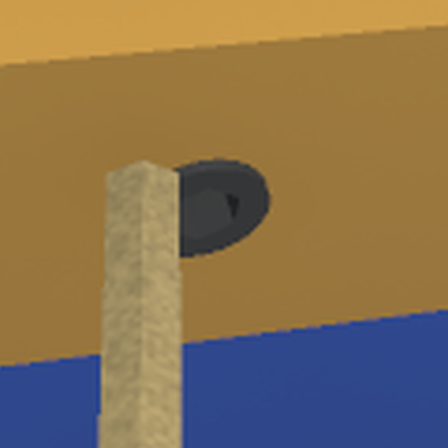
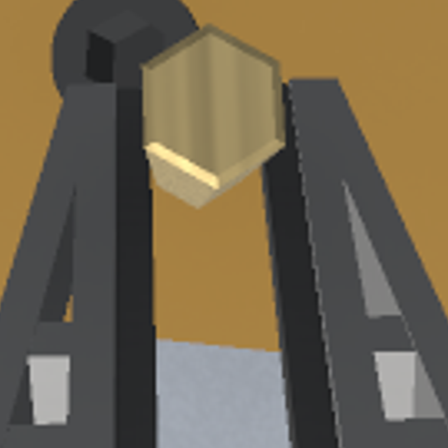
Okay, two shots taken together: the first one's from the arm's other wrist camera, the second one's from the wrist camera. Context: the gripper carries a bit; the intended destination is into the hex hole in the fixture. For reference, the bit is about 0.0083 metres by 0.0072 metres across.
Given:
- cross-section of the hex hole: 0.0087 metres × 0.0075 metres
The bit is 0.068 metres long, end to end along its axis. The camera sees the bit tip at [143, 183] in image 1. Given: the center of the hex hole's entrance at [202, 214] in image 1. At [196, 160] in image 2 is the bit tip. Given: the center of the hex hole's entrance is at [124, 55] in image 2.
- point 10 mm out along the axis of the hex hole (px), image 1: [226, 291]
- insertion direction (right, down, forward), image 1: [-0.22, -0.71, 0.67]
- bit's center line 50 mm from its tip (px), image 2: [206, 126]
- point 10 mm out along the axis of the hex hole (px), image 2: [96, 42]
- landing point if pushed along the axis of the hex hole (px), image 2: [201, 162]
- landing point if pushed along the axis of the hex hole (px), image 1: [138, 165]
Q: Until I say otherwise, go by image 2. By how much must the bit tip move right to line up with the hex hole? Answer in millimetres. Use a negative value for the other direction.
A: -7.1
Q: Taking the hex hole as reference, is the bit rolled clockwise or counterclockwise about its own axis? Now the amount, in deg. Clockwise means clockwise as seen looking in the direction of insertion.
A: counterclockwise, 6°
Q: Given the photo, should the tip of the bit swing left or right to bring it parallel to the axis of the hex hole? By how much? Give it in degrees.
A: right, 13°
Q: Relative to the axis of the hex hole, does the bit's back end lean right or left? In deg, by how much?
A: right, 13°
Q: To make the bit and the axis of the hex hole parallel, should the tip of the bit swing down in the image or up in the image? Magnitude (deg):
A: down, 1°
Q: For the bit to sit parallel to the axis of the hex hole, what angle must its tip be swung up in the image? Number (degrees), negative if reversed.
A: -1
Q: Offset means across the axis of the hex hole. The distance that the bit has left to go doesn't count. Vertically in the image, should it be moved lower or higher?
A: Higher
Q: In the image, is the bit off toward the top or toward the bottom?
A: Bottom
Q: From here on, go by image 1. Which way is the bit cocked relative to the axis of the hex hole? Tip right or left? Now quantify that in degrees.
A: right, 12°
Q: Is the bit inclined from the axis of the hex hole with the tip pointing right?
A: yes
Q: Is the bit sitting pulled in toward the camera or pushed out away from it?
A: Pulled in toward the camera, 11.1 mm.
